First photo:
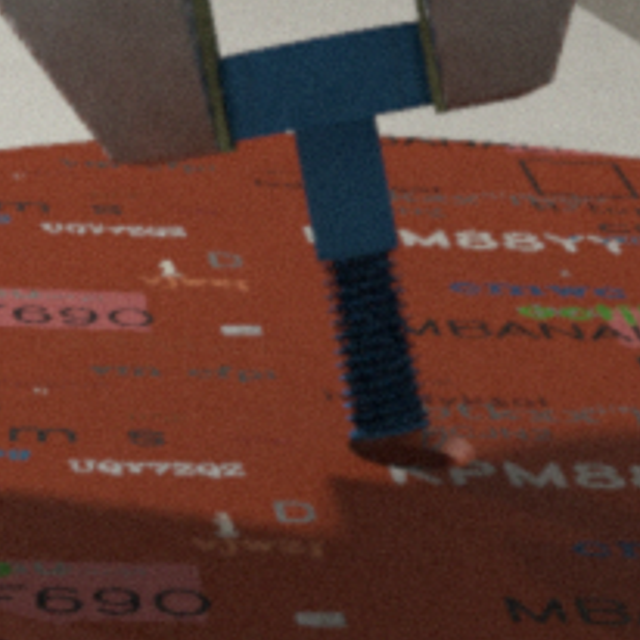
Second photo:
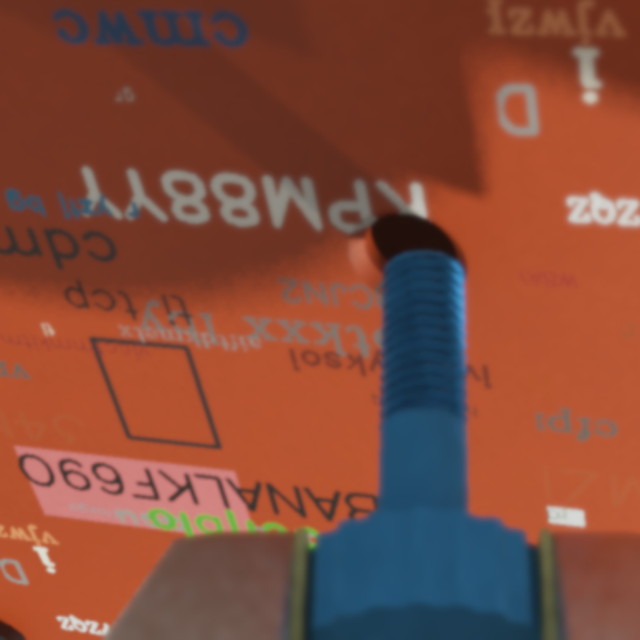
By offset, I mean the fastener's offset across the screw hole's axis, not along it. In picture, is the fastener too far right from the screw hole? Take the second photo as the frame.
Yes
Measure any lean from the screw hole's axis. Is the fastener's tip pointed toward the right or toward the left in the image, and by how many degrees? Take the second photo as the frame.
Toward the left, 18°
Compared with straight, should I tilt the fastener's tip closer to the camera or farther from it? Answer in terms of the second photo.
Farther from the camera.
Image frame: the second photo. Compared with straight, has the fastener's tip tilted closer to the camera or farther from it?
Closer to the camera.
